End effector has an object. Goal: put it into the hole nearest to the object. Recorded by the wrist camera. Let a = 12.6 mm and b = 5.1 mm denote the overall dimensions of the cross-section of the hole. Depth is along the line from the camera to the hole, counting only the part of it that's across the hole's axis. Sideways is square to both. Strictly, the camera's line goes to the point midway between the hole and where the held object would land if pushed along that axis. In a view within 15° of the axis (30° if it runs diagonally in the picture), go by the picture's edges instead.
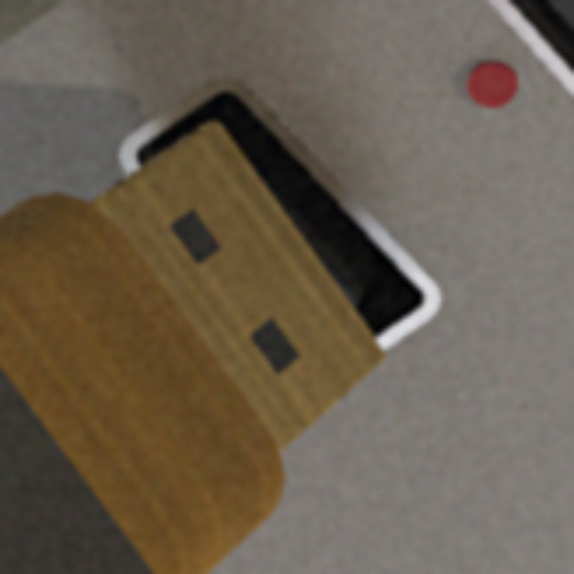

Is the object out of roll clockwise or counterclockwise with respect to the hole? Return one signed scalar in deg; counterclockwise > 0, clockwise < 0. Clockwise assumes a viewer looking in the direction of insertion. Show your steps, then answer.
Across its leading end, its midline runs from [177, 142] to [350, 380]
Matched to the hole, that would run from [176, 143] to [352, 379]
So it's rolled about 1° clockwise
Answer: -1
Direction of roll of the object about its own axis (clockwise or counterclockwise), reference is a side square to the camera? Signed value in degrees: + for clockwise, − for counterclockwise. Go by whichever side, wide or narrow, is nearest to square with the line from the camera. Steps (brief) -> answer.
Across its leading end, its midline runs from [177, 142] to [350, 380]
Square to the camera, that would run from [168, 149] to [359, 374]
So it's rolled about 5° clockwise
Answer: 5
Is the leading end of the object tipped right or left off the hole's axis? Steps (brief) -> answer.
Leading end at [264, 262]
10 mm back along its center line: [132, 364]
If it were straight, that would be at [205, 385]
The difference has a component of 75.2 px left
At about 27.59 px/mm, that's 75.2 / 27.59 = 2.7 mm
Its tail end leans asin(2.7 / 10) = 16° that way, so its leading end points right
Answer: right
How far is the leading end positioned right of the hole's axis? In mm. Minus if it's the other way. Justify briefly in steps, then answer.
Leading end at [264, 262], hole at [282, 227]
Gap along the axis ≈ 3.2 mm
Pushed straight in, it lands at [281, 226]
Its miss has a component of 1.6 px left
Scale that way ≈ 25.0 px/mm
Offset = 1.6 / 25.0 = 0.1 mm
Answer: -0.1
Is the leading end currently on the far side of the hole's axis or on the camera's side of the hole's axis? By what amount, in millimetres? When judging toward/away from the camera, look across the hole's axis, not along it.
0.0 mm
